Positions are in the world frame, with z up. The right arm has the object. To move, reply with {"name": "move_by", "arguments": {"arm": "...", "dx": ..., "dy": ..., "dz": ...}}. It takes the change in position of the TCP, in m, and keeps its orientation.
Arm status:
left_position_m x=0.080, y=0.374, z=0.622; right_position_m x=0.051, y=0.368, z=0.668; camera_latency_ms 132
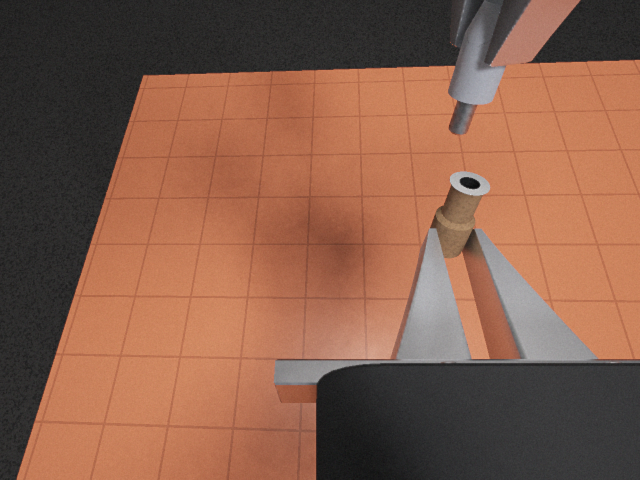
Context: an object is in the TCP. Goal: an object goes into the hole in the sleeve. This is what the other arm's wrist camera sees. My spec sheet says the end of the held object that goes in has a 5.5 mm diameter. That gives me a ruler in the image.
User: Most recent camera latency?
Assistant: 132 ms

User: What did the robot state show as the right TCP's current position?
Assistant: x=0.051, y=0.368, z=0.668

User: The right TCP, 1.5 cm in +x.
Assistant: {"name": "move_by", "arguments": {"arm": "right", "dx": 0.015, "dy": 0.000, "dz": 0.000}}
